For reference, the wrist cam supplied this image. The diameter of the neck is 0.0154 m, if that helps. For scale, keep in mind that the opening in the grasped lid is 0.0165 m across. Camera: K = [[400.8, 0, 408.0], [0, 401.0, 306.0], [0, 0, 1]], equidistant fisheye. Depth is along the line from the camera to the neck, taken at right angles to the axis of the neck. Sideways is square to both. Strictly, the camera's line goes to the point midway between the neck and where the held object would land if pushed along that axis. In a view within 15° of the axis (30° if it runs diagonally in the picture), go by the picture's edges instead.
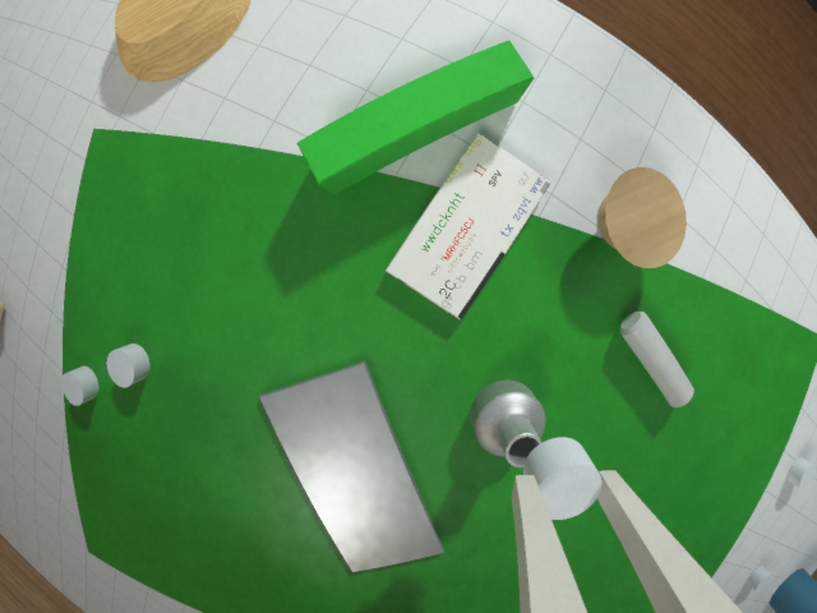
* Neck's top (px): x=524, y=451
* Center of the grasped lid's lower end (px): x=554, y=464
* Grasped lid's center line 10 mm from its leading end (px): x=563, y=483
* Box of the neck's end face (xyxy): [505, 433, 543, 468]
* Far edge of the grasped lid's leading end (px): x=565, y=485
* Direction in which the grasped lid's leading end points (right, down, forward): [0.04, -0.22, 0.98]
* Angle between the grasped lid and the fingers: 0°
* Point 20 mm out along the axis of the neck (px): x=538, y=478
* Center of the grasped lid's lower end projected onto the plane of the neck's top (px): x=530, y=426
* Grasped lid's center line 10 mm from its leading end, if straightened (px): x=564, y=481

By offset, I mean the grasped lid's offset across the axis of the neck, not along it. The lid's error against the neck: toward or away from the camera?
Toward

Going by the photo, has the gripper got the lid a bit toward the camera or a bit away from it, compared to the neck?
A bit toward the camera, 8.5 mm.

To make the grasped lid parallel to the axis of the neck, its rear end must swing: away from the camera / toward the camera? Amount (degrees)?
Toward, 3°

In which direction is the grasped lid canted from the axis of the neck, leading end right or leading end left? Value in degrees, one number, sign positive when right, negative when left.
+3
